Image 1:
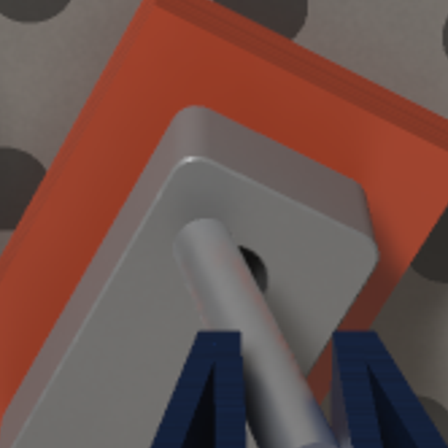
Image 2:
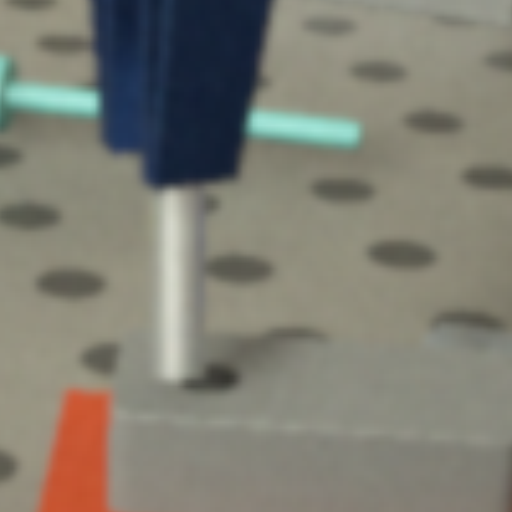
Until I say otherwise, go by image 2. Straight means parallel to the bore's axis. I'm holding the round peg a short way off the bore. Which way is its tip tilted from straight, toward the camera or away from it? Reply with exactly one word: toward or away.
toward
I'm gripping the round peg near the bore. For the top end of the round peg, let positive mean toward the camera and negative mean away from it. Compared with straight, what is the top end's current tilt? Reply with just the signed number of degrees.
-14
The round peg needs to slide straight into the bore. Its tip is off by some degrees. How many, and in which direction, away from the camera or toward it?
14 degrees, toward the camera.
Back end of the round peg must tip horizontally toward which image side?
Right
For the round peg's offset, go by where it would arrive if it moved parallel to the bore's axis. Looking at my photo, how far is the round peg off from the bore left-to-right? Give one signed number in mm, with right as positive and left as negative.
-3 mm
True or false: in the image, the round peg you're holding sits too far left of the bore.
True
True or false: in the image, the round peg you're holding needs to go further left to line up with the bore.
False
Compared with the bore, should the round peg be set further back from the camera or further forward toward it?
Further back
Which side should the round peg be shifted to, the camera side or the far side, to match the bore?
The far side, 5 mm.
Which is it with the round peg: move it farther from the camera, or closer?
Move it farther from the camera, 5 mm.
